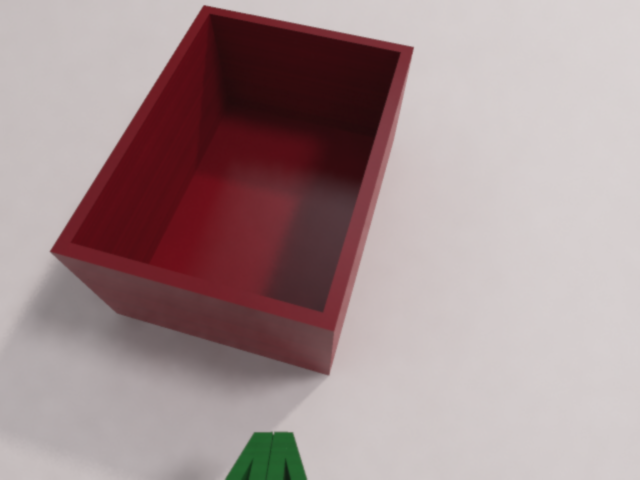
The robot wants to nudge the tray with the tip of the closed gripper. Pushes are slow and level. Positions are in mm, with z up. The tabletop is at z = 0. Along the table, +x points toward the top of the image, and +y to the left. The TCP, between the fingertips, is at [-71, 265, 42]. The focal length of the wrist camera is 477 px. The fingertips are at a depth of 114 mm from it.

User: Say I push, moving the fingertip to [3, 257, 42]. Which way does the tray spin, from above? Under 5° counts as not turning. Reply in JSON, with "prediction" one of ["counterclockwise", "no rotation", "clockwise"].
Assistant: {"prediction": "counterclockwise"}

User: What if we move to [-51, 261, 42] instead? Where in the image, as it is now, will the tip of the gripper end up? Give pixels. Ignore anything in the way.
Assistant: [294, 357]

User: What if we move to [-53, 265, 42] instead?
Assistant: [276, 365]
